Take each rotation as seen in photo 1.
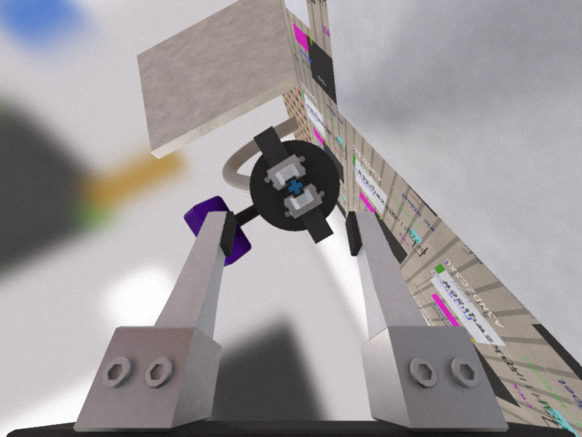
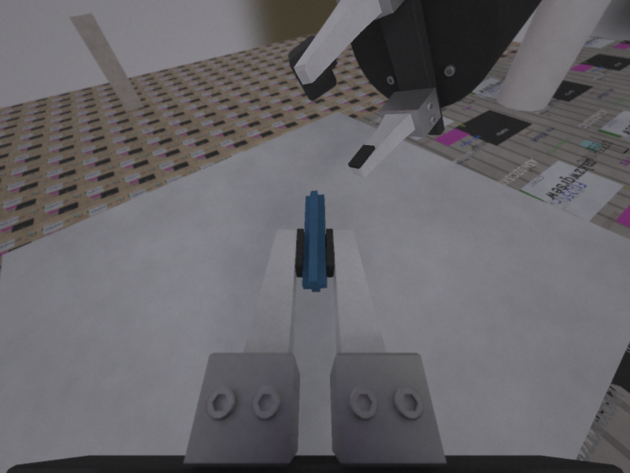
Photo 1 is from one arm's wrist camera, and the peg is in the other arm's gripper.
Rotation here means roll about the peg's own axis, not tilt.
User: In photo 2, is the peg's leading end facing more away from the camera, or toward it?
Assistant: Away

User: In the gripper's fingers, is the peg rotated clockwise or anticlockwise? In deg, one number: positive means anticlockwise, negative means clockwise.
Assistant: -8.2
